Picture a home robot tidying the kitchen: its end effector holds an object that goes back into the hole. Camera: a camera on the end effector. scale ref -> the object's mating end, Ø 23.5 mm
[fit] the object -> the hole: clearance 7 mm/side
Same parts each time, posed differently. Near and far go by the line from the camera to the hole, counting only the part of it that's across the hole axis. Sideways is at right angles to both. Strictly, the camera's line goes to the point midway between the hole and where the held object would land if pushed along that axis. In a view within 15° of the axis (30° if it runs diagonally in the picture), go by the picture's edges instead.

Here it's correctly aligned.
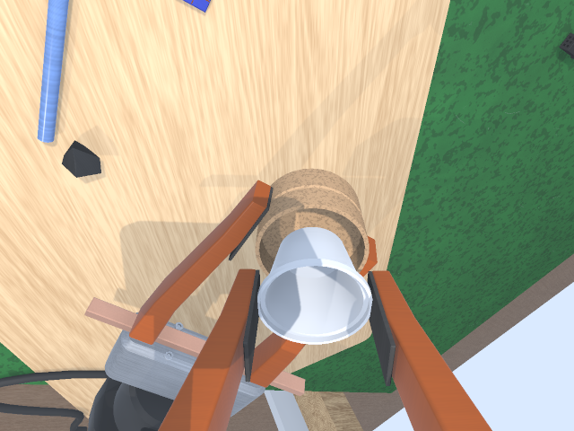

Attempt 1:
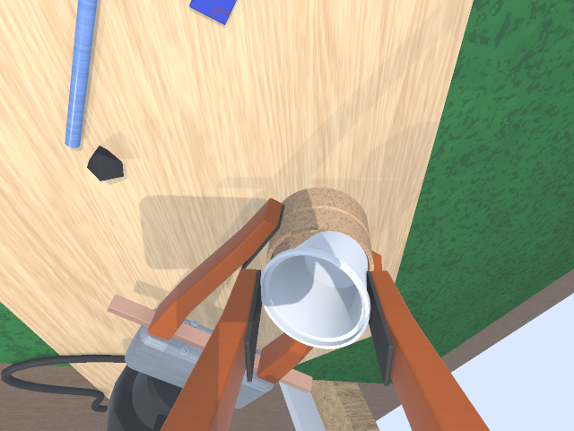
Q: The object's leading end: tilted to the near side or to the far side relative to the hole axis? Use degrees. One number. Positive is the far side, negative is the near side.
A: +11
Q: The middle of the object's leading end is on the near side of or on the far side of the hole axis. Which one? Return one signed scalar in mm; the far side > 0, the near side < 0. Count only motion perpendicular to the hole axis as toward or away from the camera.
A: -8.2
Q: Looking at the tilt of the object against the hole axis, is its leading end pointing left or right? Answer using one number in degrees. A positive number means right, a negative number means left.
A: +18
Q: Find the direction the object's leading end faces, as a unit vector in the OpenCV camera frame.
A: [0.41, -0.40, 0.82]

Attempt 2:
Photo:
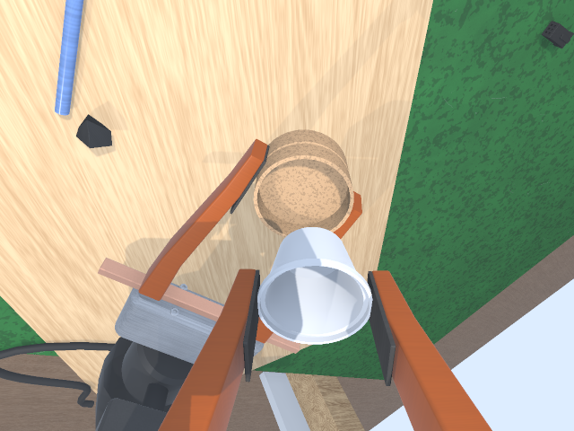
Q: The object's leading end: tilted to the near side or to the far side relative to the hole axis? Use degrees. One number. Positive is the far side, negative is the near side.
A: 0
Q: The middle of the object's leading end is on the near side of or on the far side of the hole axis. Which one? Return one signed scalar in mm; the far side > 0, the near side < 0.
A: +5.5
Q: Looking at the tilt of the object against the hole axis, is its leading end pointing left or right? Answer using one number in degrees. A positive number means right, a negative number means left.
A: 0
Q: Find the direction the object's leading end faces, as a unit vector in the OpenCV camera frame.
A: [0.05, -0.55, 0.83]

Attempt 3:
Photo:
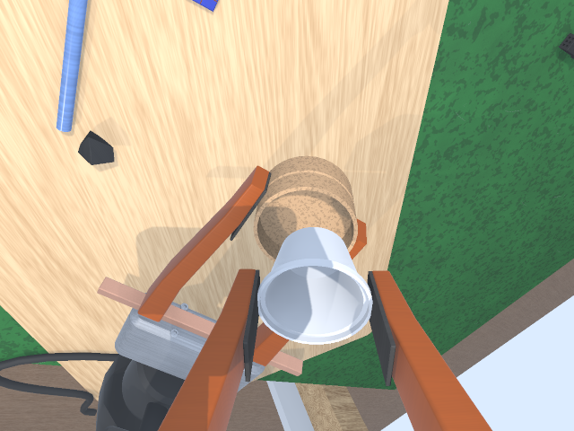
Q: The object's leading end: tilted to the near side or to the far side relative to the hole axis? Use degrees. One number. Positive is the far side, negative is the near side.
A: 0
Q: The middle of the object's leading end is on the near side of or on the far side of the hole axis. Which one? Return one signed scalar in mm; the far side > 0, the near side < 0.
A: -1.4
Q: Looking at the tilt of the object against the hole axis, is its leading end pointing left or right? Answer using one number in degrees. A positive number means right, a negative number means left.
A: 0
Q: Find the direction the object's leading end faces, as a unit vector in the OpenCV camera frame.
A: [0.08, -0.55, 0.83]

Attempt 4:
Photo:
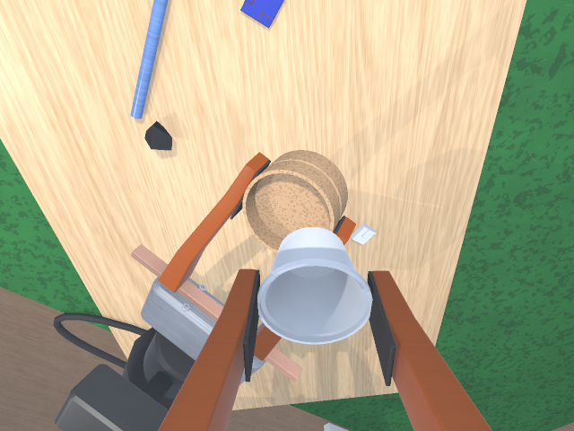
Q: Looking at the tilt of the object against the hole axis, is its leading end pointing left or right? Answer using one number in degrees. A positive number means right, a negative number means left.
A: -19
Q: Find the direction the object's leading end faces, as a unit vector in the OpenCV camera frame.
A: [0.05, -0.56, 0.83]

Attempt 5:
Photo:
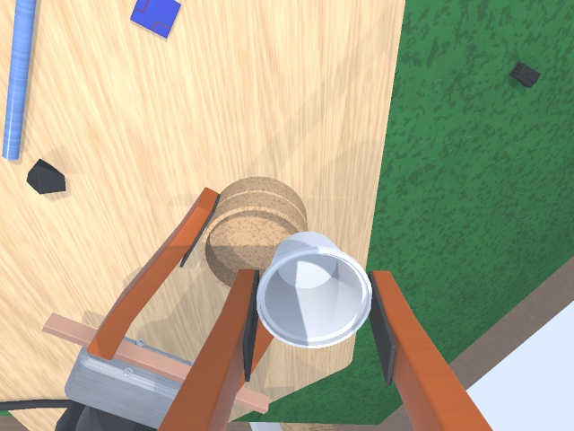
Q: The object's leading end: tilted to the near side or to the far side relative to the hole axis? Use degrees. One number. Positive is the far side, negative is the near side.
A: +7
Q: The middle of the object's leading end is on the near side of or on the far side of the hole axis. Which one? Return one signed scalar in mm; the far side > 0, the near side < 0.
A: -0.3
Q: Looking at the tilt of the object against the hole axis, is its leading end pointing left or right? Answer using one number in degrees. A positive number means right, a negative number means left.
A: -2
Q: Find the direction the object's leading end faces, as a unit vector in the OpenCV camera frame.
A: [-0.02, -0.37, 0.93]

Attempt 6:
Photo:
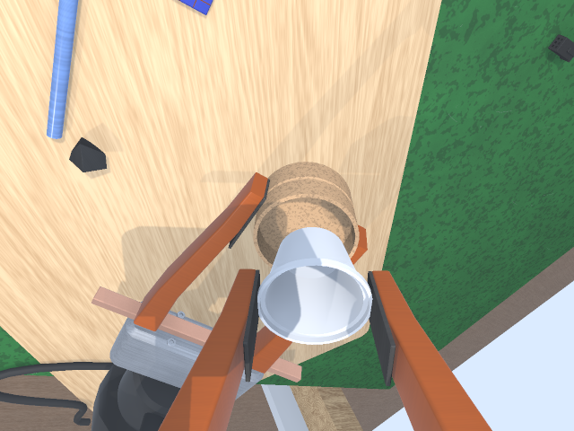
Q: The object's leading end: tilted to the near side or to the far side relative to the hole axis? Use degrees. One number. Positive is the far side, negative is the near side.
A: 0
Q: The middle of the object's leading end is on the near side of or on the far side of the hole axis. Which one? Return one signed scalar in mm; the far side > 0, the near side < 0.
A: -2.3
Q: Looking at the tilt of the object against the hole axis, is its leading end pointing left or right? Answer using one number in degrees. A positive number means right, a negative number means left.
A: 0
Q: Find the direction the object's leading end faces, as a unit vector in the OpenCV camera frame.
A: [0.05, -0.55, 0.83]

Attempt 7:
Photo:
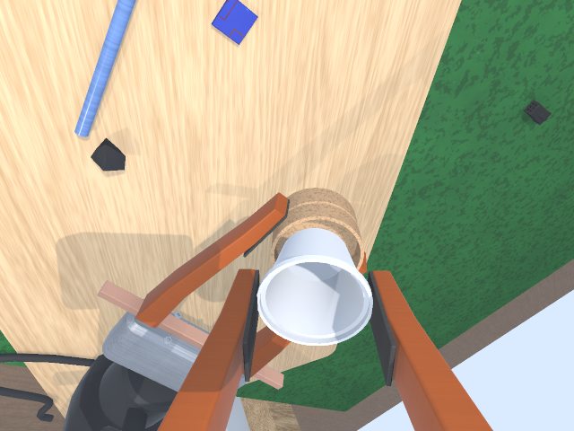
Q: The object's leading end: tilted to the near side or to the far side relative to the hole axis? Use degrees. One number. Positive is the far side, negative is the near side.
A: +1
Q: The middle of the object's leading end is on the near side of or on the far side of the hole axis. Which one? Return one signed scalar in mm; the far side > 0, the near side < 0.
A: -19.5
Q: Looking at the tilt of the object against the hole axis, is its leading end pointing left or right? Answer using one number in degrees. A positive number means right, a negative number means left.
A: +3
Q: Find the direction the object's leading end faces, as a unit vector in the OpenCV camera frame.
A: [0.10, -0.51, 0.86]
